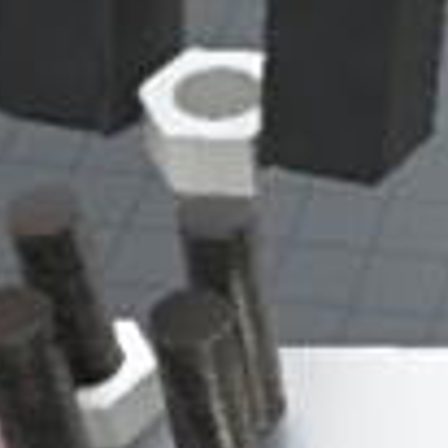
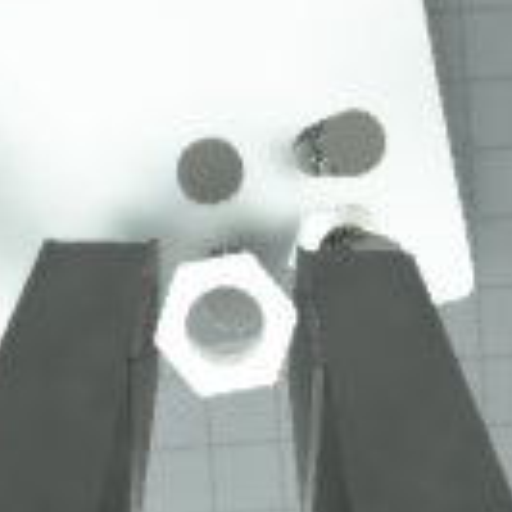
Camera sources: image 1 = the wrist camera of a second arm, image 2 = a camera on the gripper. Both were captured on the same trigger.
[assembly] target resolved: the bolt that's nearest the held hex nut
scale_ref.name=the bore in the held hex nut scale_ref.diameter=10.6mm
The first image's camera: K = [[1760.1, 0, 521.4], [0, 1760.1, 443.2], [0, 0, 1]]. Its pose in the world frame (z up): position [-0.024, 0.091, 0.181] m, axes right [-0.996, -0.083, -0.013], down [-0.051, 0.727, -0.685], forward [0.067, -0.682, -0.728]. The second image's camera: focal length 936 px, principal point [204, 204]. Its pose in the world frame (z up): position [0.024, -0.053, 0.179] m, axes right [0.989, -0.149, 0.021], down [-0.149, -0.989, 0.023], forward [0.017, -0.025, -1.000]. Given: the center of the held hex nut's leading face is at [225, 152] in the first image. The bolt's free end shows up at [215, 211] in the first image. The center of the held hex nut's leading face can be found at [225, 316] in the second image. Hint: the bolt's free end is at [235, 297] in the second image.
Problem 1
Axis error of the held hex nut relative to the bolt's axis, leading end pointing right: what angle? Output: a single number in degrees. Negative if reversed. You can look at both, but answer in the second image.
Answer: 2

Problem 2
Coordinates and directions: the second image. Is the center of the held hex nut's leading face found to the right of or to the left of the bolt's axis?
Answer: Left

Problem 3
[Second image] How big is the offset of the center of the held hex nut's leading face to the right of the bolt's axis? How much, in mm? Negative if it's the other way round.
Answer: -1.7

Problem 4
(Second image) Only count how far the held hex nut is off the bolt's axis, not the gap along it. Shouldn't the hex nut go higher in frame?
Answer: Yes

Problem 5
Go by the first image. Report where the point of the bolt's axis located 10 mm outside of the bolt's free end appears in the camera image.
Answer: [203, 144]

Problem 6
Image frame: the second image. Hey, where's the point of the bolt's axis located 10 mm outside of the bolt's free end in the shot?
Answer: [239, 306]

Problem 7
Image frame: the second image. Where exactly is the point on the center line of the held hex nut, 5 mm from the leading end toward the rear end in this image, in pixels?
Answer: [225, 322]

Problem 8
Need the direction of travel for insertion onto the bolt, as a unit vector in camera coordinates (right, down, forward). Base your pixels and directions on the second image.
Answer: [-0.02, -0.02, 1.00]

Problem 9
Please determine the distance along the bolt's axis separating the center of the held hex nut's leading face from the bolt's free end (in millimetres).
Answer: 7.8

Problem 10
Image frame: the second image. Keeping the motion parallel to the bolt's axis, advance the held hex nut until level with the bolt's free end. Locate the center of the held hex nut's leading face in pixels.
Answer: [222, 308]

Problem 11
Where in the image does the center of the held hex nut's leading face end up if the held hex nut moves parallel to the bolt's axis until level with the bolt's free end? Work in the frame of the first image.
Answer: [234, 204]
